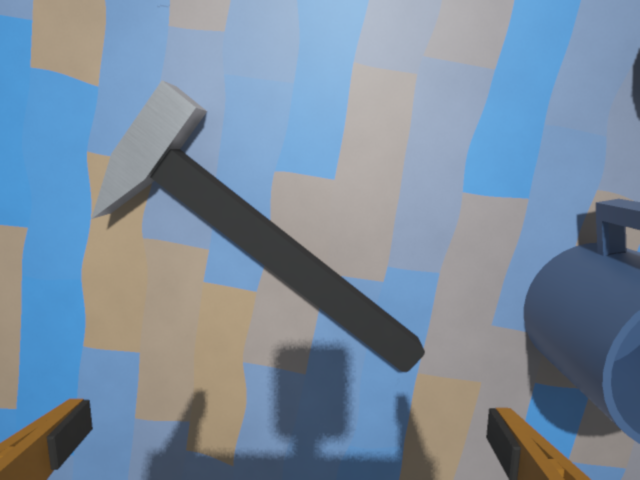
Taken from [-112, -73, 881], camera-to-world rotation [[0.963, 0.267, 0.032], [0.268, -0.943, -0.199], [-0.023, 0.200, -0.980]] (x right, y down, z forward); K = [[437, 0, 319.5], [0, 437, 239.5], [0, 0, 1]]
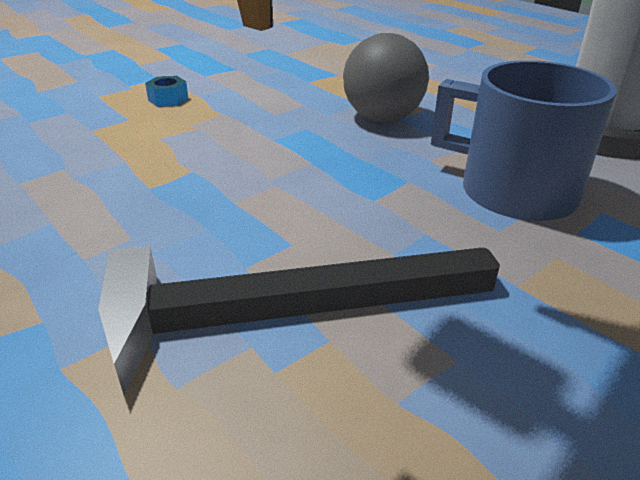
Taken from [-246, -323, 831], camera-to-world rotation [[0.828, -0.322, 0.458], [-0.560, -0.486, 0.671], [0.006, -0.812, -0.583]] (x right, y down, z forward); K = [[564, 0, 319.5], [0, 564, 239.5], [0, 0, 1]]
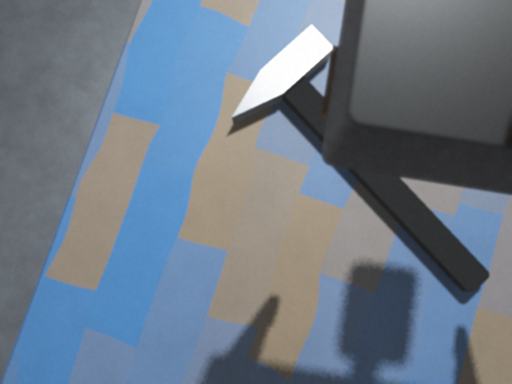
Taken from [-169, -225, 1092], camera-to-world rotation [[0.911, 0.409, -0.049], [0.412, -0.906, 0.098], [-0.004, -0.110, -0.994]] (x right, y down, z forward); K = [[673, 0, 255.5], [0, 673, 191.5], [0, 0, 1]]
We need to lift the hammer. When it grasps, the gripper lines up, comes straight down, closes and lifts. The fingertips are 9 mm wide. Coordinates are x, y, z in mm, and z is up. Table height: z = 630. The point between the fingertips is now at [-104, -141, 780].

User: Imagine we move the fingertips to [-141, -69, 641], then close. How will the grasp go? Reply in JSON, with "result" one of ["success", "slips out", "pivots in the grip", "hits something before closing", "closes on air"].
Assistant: {"result": "hits something before closing"}

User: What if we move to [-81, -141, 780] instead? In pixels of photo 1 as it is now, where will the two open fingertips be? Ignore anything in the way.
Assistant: [178, 436] and [571, 445]

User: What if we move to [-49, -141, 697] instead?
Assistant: [310, 336] and [539, 340]
